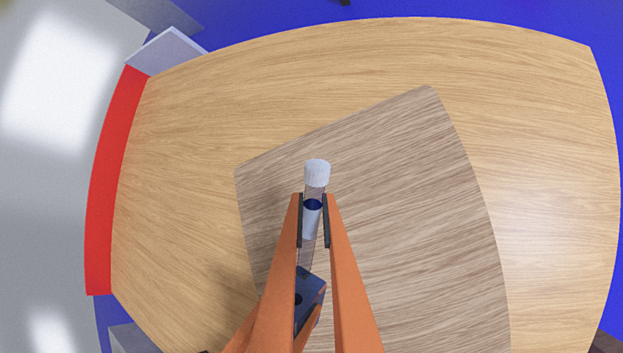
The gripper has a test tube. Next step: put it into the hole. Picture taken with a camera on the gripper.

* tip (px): [303, 274]
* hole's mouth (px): [295, 299]
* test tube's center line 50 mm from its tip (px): [311, 214]
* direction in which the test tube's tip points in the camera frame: [-0.09, 0.83, 0.55]
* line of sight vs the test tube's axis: 32 deg
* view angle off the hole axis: 27 deg
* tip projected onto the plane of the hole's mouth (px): [302, 283]
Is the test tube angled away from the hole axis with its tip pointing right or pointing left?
left
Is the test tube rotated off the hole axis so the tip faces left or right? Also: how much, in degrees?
left, 2 deg
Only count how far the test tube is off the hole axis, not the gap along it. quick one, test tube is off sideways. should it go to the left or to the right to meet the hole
to the left
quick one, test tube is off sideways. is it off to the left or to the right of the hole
to the right
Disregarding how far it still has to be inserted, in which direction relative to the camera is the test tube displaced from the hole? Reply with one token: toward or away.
away
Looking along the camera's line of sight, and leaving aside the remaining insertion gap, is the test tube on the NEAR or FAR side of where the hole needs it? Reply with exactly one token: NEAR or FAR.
FAR
